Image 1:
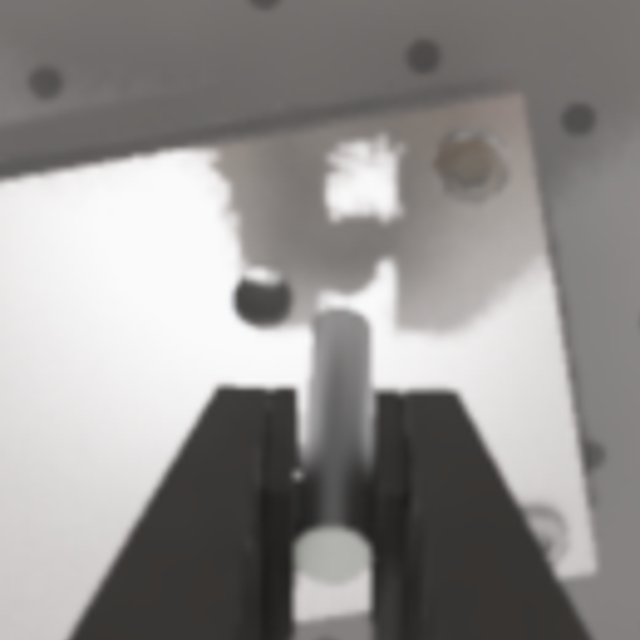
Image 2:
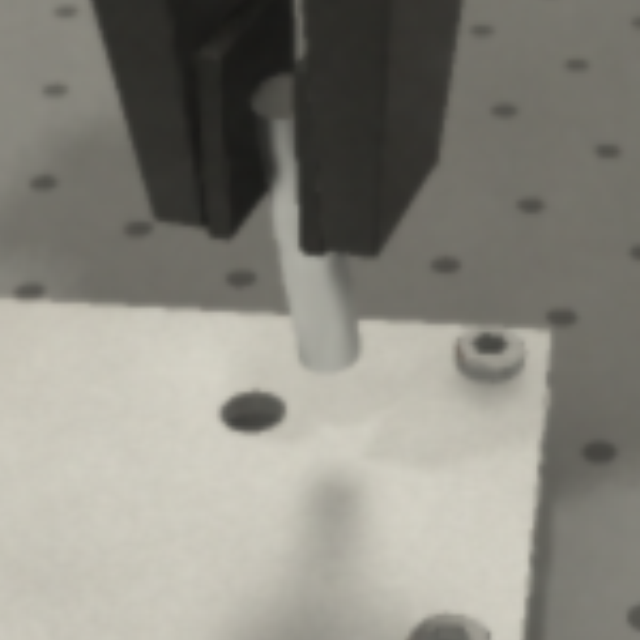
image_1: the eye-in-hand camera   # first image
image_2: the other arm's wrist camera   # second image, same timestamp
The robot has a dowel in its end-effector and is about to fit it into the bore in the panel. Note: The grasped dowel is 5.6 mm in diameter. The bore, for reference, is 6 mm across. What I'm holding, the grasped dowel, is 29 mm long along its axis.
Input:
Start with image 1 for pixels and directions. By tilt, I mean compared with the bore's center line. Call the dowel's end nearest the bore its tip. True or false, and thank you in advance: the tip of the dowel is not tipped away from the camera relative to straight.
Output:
True

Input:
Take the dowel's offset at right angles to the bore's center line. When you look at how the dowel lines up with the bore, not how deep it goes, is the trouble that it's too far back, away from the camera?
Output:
No

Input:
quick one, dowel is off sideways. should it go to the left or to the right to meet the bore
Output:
to the left
